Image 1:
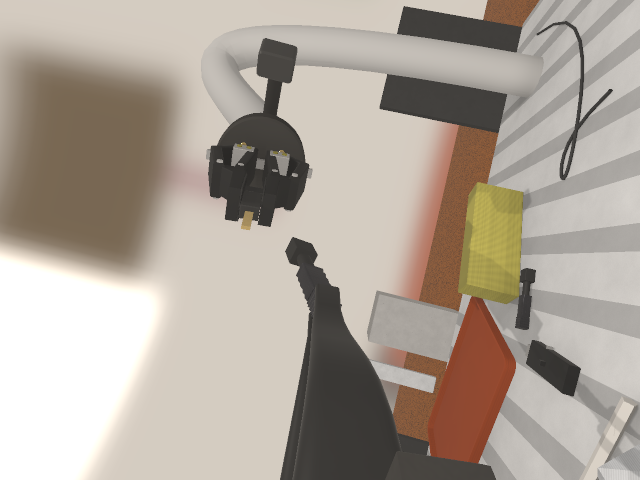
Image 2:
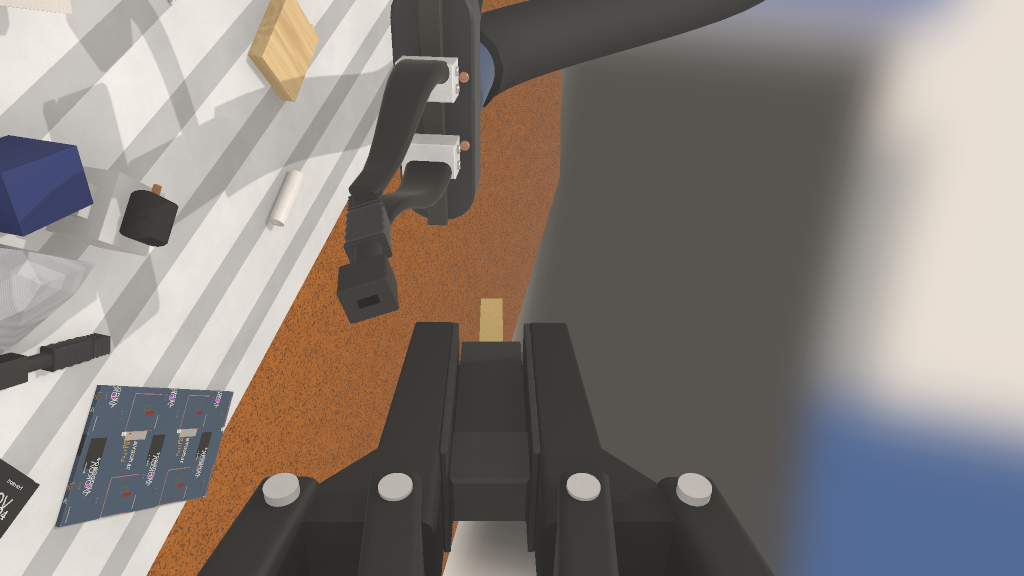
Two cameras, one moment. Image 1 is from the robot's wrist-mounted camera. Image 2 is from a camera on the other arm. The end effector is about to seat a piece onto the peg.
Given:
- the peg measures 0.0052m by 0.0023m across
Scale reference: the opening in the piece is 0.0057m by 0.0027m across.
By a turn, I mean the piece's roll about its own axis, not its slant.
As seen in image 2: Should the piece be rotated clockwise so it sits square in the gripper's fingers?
Yes
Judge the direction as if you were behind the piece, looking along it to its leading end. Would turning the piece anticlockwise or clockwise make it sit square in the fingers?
Anticlockwise
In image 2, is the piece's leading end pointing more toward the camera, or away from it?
Toward
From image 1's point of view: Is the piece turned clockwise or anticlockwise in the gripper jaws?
Clockwise
